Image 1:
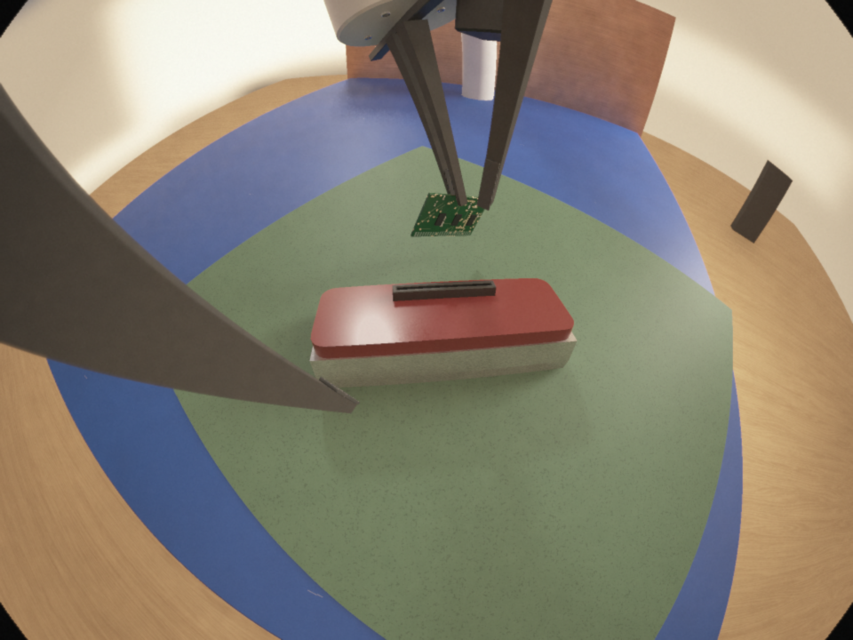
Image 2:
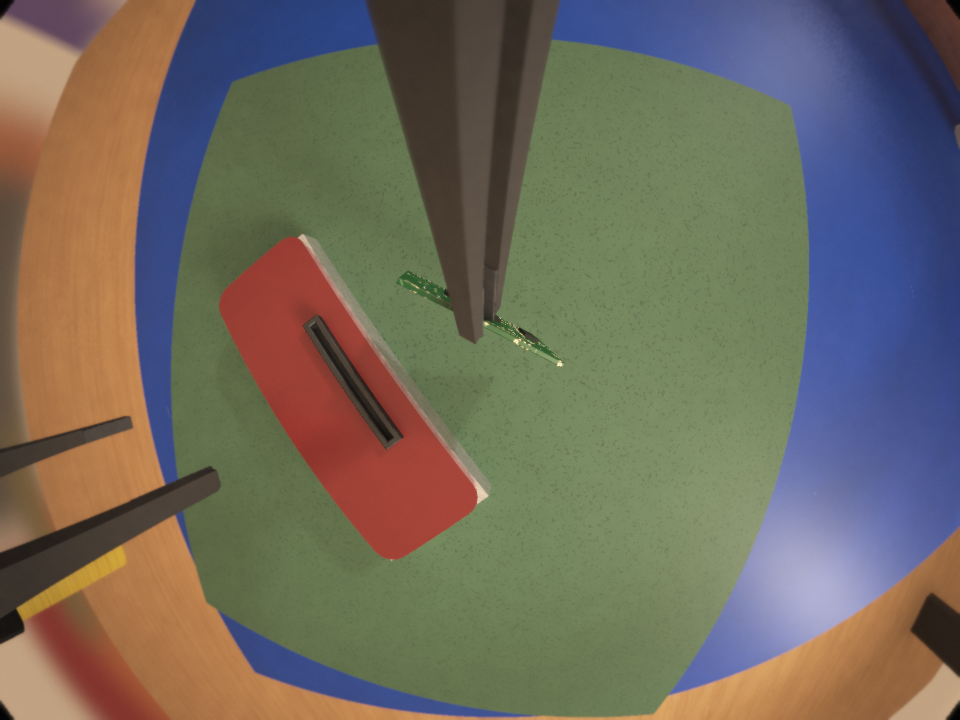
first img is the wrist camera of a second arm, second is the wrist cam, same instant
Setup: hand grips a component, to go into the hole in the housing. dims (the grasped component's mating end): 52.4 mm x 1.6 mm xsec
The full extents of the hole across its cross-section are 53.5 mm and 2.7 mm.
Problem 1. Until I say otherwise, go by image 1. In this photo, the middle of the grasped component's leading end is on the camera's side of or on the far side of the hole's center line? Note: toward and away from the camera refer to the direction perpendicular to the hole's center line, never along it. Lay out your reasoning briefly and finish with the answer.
Image 1: leading end at (442, 235), hole at (444, 285)
Image 2: leading end at (473, 305), hole at (348, 380)
Let g be the gap along the axis, d the offset away from image 1's camera, and s the offset to the right in image 1
s ≈ -2.6 mm
In image 1 it looks 34.6 mm out along the axis: 0.83 g + 0.55 d = 34.6
In image 2 it looks -40.9 mm out along the axis: 0.3 g - 0.82 d - 0.48 s = -40.9
Solving: g = 6.1 mm, d = 53.6 mm
So: Far side
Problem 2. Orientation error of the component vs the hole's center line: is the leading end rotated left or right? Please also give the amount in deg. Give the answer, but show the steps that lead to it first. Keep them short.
Leading end at (442, 235)
20 mm back along its center line: (454, 212)
If it were straight, that would be at (443, 208)
The difference has a component of 11.0 px right
At about 1.52 px/mm, that's 11.0 / 1.52 = 7.2 mm
Its tail end leans asin(7.2 / 20) = 21° that way, so its leading end points left
So: Left, 21°
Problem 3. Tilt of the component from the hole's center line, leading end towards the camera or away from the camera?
Away
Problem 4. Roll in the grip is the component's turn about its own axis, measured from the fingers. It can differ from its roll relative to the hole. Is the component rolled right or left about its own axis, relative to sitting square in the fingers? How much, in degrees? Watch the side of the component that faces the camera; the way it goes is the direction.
Right, 13°
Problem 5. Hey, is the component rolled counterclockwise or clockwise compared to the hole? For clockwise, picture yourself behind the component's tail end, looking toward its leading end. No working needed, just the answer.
Counterclockwise
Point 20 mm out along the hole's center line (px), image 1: (446, 253)
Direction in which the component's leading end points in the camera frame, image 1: [-0.36, 0.63, 0.69]
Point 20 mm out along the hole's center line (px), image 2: (330, 379)
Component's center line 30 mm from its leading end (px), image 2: (484, 322)
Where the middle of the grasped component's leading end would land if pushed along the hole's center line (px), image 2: (472, 309)
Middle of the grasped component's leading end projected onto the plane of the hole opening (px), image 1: (442, 243)
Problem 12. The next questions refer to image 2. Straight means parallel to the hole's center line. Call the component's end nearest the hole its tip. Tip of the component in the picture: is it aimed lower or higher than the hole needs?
higher
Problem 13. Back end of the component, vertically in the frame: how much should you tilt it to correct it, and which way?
22°, up
